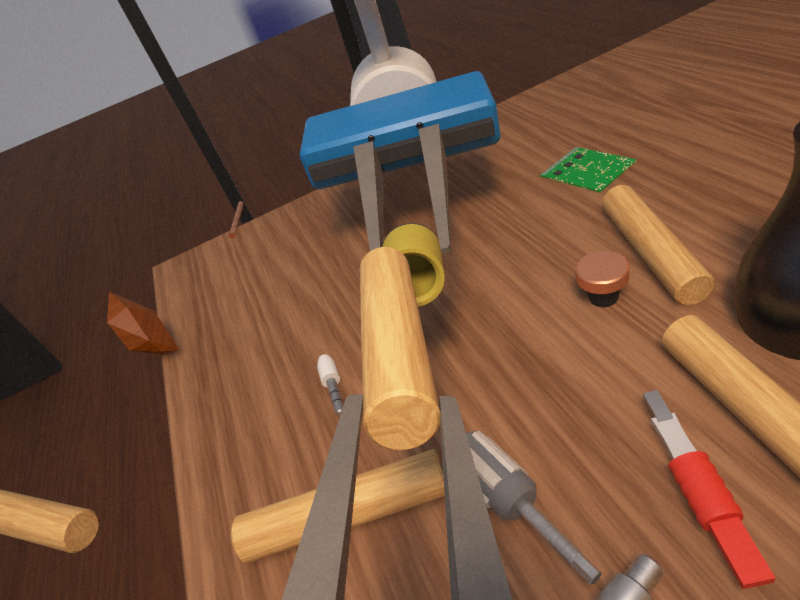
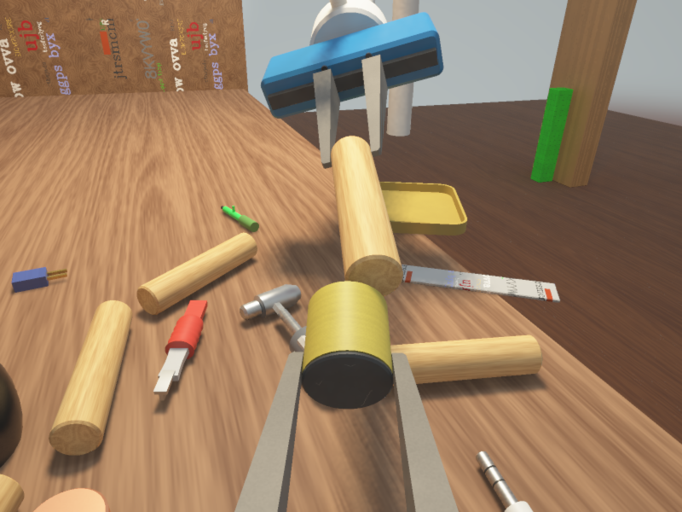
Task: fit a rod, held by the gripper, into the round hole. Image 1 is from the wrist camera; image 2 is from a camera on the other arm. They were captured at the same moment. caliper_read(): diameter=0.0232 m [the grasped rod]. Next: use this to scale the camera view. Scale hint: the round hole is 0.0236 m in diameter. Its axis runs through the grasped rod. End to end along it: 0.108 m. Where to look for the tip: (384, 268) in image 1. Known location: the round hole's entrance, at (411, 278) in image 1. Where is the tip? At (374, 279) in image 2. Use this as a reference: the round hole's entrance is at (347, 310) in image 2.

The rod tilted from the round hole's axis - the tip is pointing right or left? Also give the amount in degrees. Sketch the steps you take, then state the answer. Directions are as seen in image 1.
Tip at (384, 268)
50 mm back along its center line: (390, 323)
If it were straight, that would be at (379, 323)
The difference has a component of 11.3 px right
At about 2.57 px/mm, that's 11.3 / 2.57 = 4.4 mm
Its back end leans asin(4.4 / 50) = 5° that way, so its tip points left
Final answer: Left, 5 degrees

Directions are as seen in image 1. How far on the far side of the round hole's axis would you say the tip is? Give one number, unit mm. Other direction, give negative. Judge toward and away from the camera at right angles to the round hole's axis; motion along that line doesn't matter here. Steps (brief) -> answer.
Image 1: tip at (384, 268), round hole at (411, 278)
Image 2: tip at (374, 279), round hole at (347, 310)
Let g be the gap along the axis, d the offset away from image 1's camera, and s the offset to the right in image 1
s ≈ -13.3 mm
In image 1 it looks -4.7 mm out along the axis: 0.44 g + 0.9 d + 0.05 s = -4.7
In image 2 it looks 12.1 mm out along the axis: 0.73 g - 0.66 d - 0.2 s = 12.1
Solving: g = 6.2 mm, d = -7.5 mm
Final answer: -7.5
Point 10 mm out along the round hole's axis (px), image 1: (412, 287)
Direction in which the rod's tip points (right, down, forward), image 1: [-0.07, -0.47, 0.88]
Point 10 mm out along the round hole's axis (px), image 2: (347, 292)
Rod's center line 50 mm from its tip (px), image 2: (361, 209)
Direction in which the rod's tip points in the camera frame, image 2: [0.07, 0.62, -0.78]
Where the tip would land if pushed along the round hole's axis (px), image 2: (375, 290)
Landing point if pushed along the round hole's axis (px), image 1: (384, 263)

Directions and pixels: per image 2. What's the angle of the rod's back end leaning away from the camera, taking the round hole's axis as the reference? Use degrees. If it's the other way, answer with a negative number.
1
